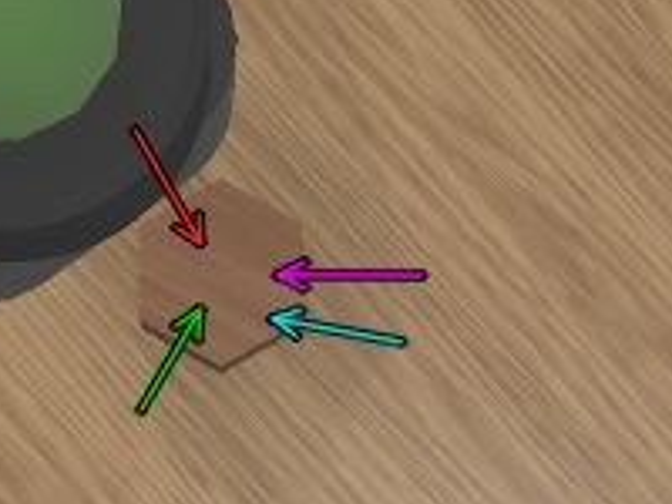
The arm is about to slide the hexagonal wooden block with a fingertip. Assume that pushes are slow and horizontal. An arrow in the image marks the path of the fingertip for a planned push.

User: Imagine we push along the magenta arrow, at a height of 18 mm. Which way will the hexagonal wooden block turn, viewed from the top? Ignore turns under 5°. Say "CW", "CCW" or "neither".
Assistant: neither
